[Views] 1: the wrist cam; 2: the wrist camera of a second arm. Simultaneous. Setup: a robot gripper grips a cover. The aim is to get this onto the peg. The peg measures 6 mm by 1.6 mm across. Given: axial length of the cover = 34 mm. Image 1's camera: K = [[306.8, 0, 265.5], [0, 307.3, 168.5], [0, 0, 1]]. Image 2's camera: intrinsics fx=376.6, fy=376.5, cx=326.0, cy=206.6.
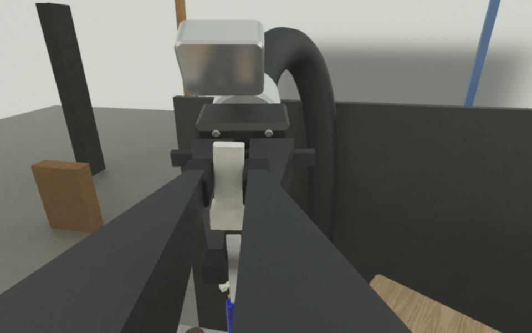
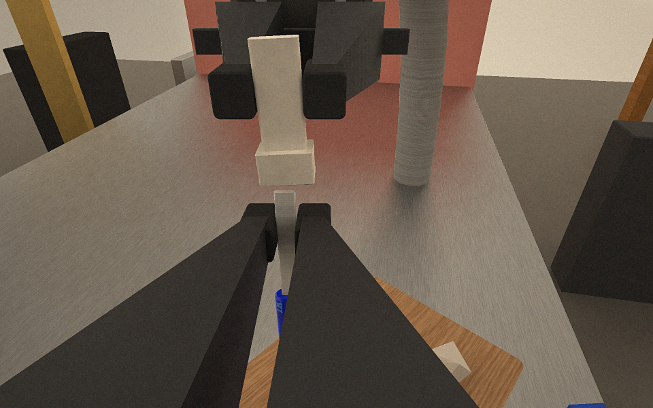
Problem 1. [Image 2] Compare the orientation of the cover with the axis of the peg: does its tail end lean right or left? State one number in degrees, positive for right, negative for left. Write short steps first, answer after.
Leading end at x=288, y=177
30 mm back along its center line: x=275, y=57
If it were straight, that would be at x=281, y=57
The difference has a component of 6.1 px left
At about 4.49 px/mm, that's 6.1 / 4.49 = 1.4 mm
Its tail end leans asin(1.4 / 30) = 3° that way, so its leading end points right
Final answer: -3
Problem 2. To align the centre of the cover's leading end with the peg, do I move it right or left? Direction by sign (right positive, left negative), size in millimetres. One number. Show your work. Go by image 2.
Leading end at x=288, y=177, peg at x=284, y=191
Gap along the axis ≈ 5.0 mm
Pushed straight on, it lands at x=289, y=194
Its miss has a component of 4.9 px right
Scale that way ≈ 3.68 px/mm
Offset = 4.9 / 3.68 = 1.3 mm
Final answer: -1.3
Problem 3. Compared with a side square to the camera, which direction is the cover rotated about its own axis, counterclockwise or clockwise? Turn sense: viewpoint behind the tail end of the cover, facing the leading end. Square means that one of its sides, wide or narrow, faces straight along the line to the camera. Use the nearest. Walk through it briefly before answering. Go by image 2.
Across its leading end, its midline runs from x=262, y=178 to x=314, y=176
Square to the camera, that would run from x=261, y=180 to x=314, y=175
So it's rolled about 8° clockwise
Final answer: Clockwise
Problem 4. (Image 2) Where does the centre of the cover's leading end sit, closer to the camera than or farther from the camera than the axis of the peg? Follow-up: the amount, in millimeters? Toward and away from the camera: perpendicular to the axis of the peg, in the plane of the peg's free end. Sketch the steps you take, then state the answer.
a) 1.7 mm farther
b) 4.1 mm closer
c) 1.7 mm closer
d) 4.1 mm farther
Image 2: leading end at x=288, y=177, peg at x=284, y=191
Image 1: leading end at x=229, y=223, peg at x=233, y=235
Let g be the gap along the axis, d the offset away from image 2's camera, and s the offset to the right in image 2
s ≈ 1.3 mm
In image 2 it looks 3.6 mm out along the axis: 0.88 g + 0.47 d = 3.6
In image 1 it looks 5.0 mm out along the axis: 0.79 g - 0.61 d - 0.01 s = 5.0
Solving: g = 5.0 mm, d = -1.7 mm
Final answer: c
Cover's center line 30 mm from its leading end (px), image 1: x=228, y=155
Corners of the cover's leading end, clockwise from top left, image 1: x=213, y=216, x=247, y=216, x=246, y=231, x=210, y=230
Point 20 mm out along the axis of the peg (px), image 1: x=231, y=193
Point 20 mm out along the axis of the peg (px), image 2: x=279, y=120
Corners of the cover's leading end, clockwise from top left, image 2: x=264, y=171, x=315, y=169, x=314, y=185, x=259, y=187
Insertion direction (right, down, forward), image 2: [0.00, 0.86, 0.51]
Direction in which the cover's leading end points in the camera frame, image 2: [0.05, 0.86, 0.51]
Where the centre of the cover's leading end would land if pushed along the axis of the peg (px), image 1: x=229, y=233
